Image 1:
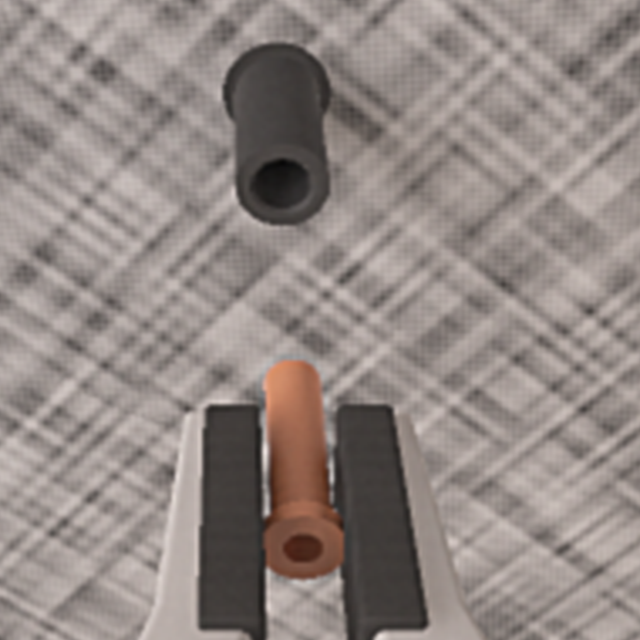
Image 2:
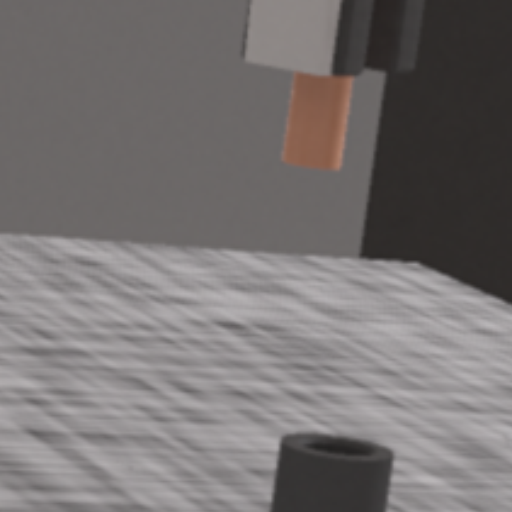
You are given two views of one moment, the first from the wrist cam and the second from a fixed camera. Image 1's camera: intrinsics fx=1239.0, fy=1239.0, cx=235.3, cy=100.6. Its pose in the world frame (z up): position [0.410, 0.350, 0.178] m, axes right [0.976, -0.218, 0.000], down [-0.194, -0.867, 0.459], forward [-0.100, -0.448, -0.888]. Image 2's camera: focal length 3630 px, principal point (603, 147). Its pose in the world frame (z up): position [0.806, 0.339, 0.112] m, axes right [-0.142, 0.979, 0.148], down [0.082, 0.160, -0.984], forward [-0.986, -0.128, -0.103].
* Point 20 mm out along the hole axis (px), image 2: (361, 277)
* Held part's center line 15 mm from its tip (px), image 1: (298, 472)
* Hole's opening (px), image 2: (337, 446)
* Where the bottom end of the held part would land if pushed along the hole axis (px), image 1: (283, 235)
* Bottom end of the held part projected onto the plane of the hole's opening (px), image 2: (273, 432)
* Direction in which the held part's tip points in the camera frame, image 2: [-0.15, 0.98, 0.10]
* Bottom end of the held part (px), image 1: (293, 381)

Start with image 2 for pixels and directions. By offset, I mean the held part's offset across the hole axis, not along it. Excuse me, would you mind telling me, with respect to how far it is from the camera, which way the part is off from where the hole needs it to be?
Too far from the camera
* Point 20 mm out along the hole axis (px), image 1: (288, 268)
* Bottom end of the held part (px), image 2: (311, 164)
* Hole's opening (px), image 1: (282, 186)

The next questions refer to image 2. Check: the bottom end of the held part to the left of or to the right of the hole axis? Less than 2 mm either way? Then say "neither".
Left

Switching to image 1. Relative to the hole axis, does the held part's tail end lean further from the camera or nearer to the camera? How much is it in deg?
0°

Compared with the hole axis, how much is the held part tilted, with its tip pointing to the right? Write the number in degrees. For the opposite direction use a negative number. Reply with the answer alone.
0
